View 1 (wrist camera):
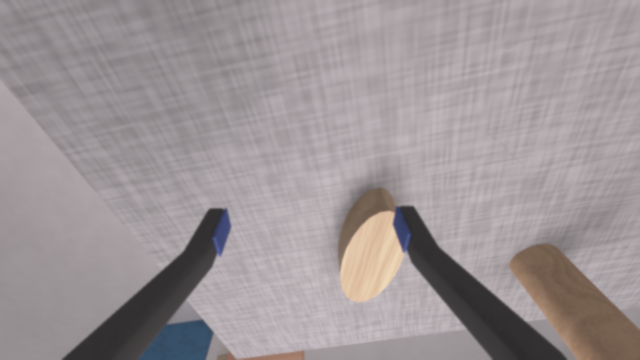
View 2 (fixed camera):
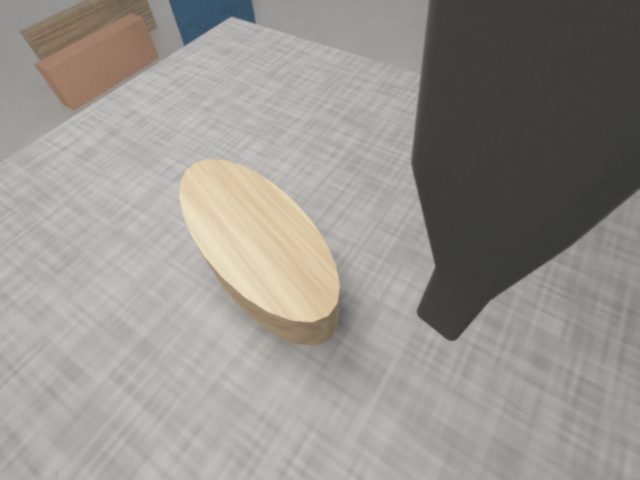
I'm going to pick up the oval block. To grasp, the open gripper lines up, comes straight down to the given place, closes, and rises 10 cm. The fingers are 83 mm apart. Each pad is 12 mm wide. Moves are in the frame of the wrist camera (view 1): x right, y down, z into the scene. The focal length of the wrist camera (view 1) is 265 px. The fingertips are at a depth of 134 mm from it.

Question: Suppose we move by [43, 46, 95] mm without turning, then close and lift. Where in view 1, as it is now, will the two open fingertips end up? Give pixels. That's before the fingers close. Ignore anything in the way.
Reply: [316, 255] and [412, 253]

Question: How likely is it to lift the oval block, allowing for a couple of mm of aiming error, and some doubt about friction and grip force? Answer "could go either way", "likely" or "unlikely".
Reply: likely

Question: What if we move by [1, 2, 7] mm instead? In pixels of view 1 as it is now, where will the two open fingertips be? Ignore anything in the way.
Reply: [235, 220] and [392, 217]

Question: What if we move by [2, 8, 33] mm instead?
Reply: [250, 222] and [382, 220]
